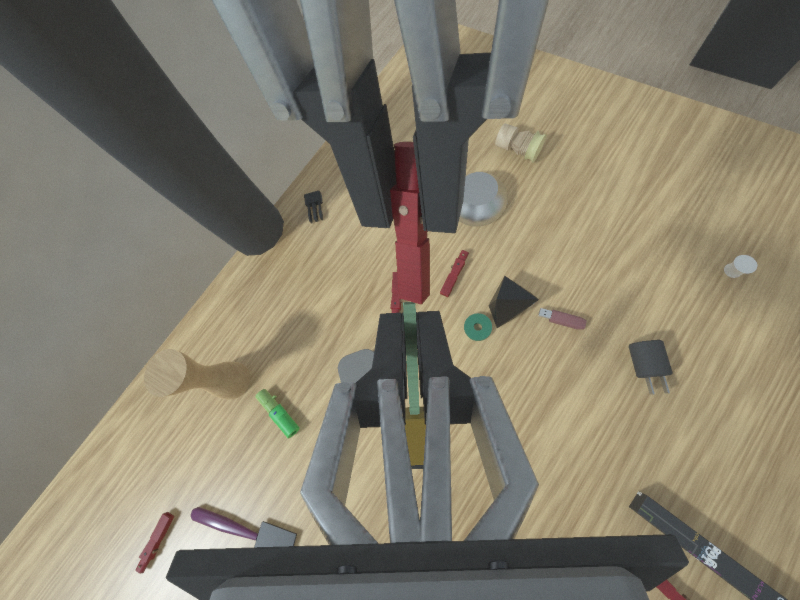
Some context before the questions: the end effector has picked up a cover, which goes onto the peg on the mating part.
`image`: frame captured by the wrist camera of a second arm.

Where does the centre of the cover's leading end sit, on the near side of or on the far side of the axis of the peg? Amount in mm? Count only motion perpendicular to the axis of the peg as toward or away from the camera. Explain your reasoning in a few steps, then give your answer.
Leading end at (414, 296), peg at (409, 303)
Gap along the axis ≈ 3.4 mm
Pushed straight on, it lands at (414, 303)
Its miss has a component of 0.7 px to the near side
Scale that way ≈ 1.48 px/mm
Offset = 0.7 / 1.48 = 0.5 mm
=> near side, 0.5 mm
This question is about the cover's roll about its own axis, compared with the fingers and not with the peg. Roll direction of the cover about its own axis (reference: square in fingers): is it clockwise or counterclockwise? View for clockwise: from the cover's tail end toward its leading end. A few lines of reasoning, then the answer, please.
Across its leading end, its midline runs from (403, 293) to (426, 300)
Square in the fingers, that would run from (402, 295) to (427, 298)
So it's rolled about 13° clockwise
=> clockwise
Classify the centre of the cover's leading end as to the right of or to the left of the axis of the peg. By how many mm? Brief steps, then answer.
Leading end at (414, 296), peg at (409, 303)
Gap along the axis ≈ 3.4 mm
Pushed straight on, it lands at (414, 303)
Its miss has a component of 5.5 px right
Scale that way ≈ 2.47 px/mm
Offset = 5.5 / 2.47 = 2.2 mm
=> right, 2.2 mm
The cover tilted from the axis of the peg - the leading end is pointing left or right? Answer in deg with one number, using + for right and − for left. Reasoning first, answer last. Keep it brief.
Leading end at (414, 296)
50 mm back along its center line: (409, 168)
If it were straight, that would be at (409, 168)
The difference has a component of 0.0 px left
At about 3.18 px/mm, that's 0.0 / 3.18 = 0.0 mm
Its tail end leans asin(0.0 / 50) = 0° that way
=> 0
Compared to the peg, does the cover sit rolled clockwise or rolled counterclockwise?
clockwise
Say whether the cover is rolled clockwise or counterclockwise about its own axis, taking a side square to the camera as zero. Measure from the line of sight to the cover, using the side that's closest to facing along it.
clockwise
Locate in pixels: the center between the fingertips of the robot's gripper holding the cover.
(412, 212)
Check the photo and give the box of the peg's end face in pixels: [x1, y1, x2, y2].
[404, 301, 414, 304]
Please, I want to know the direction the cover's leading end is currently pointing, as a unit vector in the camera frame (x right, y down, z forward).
[0.05, 0.80, 0.59]
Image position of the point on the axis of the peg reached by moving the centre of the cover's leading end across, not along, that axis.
(408, 296)
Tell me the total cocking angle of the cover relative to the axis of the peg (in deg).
0°
